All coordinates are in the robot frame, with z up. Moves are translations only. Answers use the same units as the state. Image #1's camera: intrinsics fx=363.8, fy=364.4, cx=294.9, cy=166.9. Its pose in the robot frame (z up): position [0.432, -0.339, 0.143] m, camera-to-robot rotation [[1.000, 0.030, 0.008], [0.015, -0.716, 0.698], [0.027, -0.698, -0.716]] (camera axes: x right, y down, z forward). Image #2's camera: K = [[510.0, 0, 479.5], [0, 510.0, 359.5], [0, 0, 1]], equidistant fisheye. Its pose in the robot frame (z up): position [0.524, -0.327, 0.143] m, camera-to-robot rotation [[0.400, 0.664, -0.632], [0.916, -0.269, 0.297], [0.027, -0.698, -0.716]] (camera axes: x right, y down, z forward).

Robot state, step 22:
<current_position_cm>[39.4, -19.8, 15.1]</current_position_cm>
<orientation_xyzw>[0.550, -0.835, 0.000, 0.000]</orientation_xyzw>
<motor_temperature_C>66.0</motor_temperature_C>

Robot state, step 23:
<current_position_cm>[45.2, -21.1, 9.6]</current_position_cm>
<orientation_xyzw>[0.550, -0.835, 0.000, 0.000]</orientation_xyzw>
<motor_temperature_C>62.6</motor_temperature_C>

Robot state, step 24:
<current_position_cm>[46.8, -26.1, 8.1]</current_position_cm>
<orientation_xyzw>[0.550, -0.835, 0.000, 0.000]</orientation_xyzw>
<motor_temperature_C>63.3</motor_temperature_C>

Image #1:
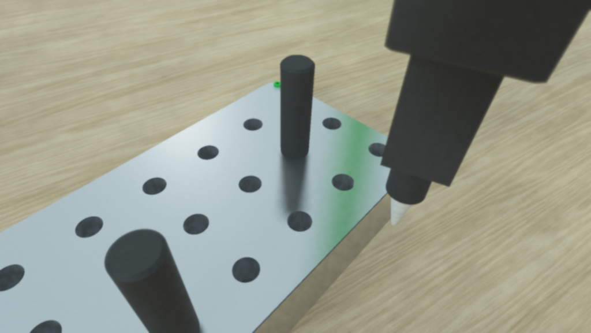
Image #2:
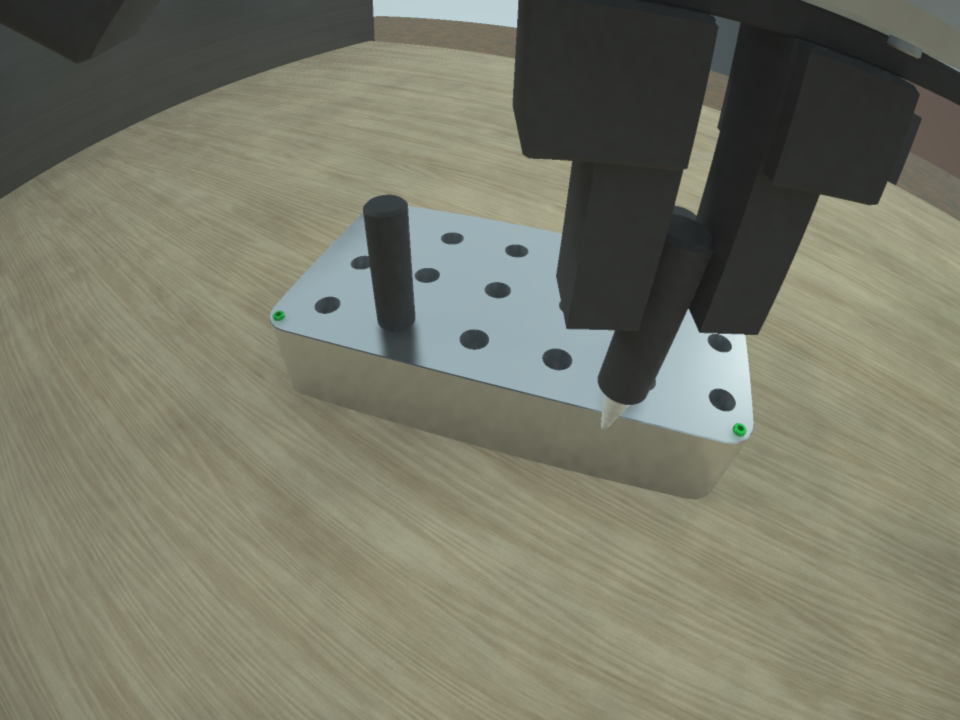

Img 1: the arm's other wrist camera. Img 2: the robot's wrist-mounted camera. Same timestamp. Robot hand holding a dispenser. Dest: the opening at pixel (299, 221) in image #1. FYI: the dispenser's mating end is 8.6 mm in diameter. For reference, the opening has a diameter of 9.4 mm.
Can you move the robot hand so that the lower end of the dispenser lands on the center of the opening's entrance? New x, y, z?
[43.6, -25.6, 7.3]
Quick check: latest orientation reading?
[0.550, -0.835, 0.000, 0.000]
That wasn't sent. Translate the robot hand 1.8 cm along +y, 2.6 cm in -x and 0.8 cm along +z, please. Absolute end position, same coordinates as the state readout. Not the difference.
[44.2, -24.3, 8.9]
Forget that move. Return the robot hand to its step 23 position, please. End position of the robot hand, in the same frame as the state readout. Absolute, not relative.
[45.2, -21.1, 9.6]
